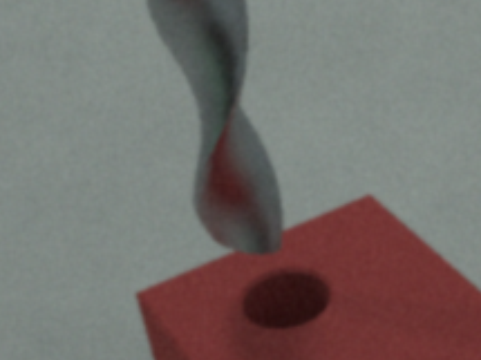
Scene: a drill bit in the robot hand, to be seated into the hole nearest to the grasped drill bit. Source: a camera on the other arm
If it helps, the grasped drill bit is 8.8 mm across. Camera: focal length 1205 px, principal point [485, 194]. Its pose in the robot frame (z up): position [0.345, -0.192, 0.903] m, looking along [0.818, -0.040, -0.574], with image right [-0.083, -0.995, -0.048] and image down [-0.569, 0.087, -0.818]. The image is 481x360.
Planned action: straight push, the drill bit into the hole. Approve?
Not yet. Shift the drill bit 3.0 mm right and 1.4 mm closer to the camera. Then slide it straight in.

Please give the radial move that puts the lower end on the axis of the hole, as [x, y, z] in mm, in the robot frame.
[-0.9, -3.2, 0.0]

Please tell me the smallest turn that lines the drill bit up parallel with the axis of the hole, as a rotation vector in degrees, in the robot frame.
[0, 0, 0]

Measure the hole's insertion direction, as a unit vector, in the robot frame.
[0.00, 0.00, -1.00]

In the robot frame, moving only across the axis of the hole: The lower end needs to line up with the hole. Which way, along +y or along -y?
-y
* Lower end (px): [245, 239]
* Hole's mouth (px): [285, 297]
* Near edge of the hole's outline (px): [291, 324]
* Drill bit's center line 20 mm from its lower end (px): [211, 72]
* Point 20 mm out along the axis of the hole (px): [256, 140]
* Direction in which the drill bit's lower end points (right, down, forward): [0.05, 0.82, 0.57]
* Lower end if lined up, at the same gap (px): [275, 242]
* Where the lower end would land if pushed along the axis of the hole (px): [256, 294]
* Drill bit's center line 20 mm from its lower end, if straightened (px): [211, 72]
